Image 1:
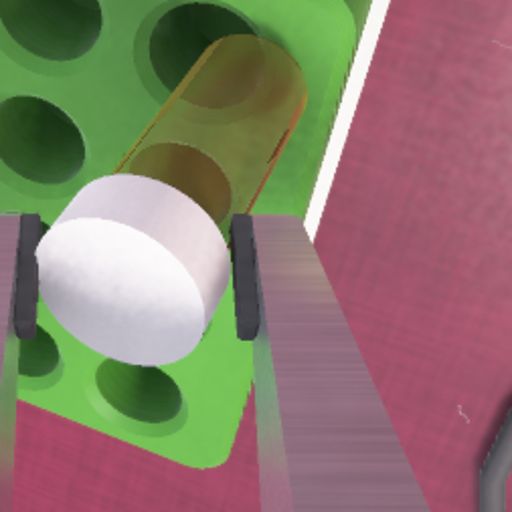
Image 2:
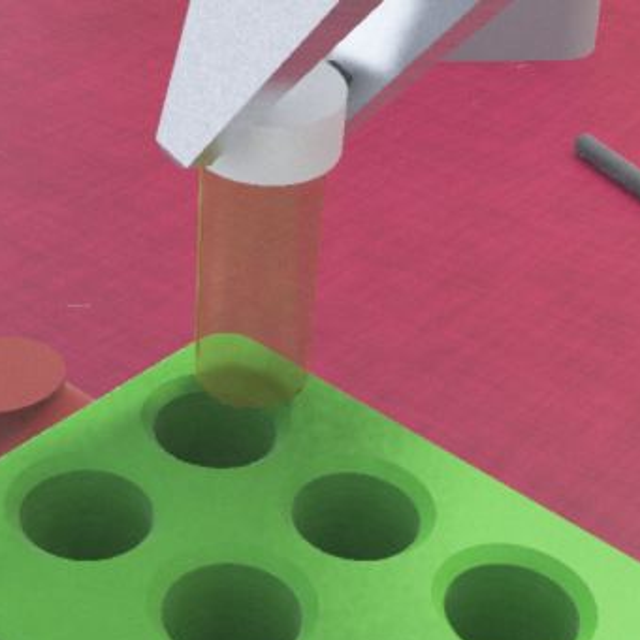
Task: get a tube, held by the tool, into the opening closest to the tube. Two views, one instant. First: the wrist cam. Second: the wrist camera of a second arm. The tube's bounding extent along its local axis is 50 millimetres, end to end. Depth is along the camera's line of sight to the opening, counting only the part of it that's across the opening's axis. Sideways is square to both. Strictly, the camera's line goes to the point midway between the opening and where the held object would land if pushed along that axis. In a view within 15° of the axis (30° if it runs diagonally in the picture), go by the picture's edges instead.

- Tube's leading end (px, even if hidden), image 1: [252, 83]
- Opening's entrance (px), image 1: [202, 63]
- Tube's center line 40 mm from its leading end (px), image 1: [150, 242]
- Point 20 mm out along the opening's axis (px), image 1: [160, 130]
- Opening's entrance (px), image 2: [216, 418]
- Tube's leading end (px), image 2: [250, 375]
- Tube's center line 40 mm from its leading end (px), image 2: [264, 150]
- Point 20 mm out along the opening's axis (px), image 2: [225, 309]
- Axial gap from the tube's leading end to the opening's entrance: 3 mm
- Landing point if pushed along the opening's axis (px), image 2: [249, 390]
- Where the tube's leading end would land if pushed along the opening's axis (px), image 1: [257, 73]
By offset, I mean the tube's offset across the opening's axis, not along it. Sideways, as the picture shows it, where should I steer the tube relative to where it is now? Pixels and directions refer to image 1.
Further left
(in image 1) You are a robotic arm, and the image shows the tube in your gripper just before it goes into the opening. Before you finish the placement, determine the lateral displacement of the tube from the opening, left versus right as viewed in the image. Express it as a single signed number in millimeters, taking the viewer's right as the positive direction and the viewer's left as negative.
+8 mm
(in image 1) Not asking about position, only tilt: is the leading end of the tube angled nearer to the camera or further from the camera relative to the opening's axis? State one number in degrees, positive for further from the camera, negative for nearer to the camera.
-1
